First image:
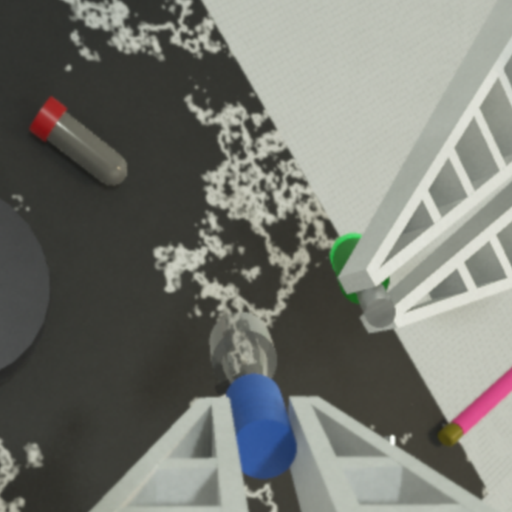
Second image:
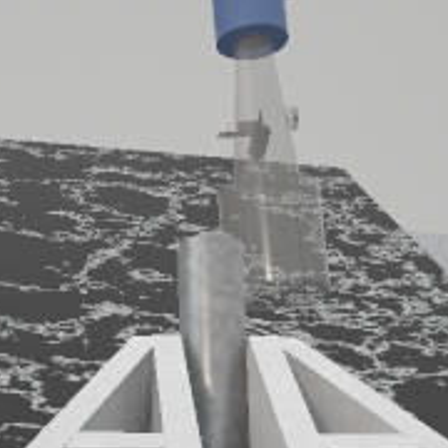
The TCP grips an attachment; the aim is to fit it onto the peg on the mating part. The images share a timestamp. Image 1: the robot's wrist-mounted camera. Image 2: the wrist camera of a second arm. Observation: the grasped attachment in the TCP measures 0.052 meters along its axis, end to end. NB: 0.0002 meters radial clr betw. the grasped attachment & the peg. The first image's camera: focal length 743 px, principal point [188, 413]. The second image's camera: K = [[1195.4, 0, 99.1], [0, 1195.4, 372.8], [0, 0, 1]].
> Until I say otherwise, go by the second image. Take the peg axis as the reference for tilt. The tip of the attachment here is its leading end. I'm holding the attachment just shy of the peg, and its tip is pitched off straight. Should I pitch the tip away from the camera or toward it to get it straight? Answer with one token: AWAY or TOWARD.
TOWARD
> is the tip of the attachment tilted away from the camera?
yes
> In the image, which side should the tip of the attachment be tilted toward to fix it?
Left
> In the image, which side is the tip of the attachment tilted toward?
Right
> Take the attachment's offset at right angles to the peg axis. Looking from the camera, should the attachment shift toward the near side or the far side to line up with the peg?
Near side
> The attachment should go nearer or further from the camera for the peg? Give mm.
Nearer, 27.4 mm.
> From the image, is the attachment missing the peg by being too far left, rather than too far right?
No
